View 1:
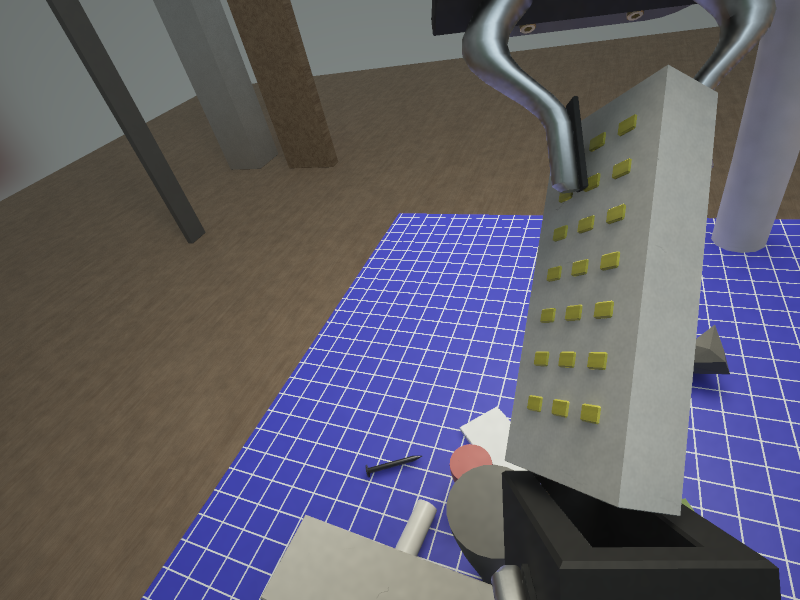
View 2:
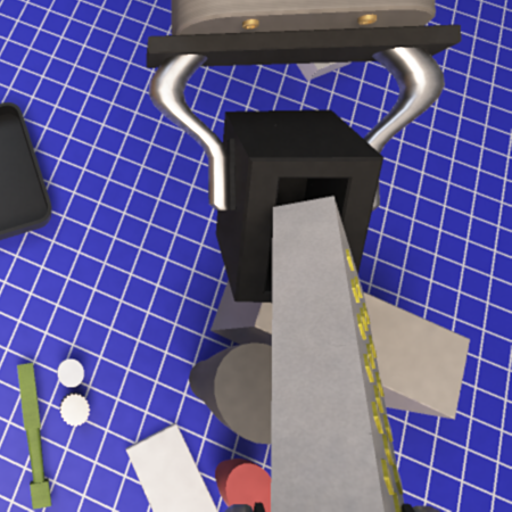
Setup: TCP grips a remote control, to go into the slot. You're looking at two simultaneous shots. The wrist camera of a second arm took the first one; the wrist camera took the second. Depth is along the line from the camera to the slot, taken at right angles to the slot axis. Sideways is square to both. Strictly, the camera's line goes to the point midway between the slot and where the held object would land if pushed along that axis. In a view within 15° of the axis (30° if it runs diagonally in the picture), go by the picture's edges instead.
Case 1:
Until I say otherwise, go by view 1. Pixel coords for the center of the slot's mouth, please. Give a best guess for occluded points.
(600, 502)

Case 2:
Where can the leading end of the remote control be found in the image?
(579, 484)

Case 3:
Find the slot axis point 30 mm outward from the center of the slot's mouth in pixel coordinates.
(594, 375)

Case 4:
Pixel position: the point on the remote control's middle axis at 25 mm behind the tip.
(592, 382)

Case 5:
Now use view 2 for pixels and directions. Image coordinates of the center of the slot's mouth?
(305, 239)

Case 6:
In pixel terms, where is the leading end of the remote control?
(319, 252)

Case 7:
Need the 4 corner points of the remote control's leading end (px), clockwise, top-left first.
(272, 207), (333, 195), (364, 297), (307, 302)

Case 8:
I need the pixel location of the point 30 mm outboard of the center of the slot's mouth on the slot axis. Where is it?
(339, 300)

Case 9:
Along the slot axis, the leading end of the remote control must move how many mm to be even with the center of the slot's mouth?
3.3 mm

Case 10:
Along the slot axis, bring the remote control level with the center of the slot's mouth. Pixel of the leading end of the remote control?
(316, 247)

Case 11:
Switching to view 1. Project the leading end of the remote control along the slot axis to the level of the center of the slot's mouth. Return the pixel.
(580, 498)

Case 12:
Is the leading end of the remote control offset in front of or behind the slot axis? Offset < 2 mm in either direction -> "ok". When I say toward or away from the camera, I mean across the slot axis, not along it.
ok

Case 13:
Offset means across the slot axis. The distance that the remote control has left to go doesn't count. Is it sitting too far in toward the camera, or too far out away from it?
Too far out away from it

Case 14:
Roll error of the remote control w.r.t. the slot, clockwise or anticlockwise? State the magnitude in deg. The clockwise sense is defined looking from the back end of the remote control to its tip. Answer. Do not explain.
Anticlockwise, 22°

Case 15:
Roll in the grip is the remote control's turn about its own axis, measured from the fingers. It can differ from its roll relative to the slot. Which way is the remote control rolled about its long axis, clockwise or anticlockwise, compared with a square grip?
Anticlockwise

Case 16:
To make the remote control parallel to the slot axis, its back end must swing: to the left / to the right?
Left

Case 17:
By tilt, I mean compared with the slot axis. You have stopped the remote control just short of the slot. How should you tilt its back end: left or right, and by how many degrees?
Left, 10°

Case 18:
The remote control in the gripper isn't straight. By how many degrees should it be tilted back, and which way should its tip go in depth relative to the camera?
11°, tip away from the camera

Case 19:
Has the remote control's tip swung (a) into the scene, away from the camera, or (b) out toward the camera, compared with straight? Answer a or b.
b

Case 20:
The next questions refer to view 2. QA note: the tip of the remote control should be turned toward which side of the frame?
Left

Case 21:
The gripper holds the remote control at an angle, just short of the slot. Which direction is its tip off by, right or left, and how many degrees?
Right, 14 degrees
